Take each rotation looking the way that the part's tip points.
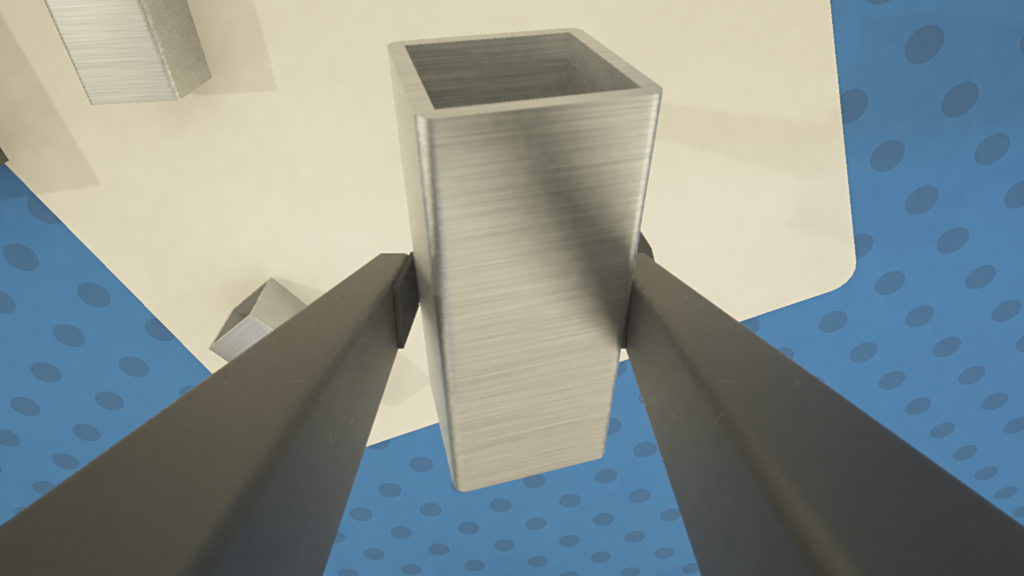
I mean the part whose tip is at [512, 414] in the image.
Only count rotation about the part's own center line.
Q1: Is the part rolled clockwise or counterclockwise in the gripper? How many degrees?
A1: counterclockwise, 16 degrees
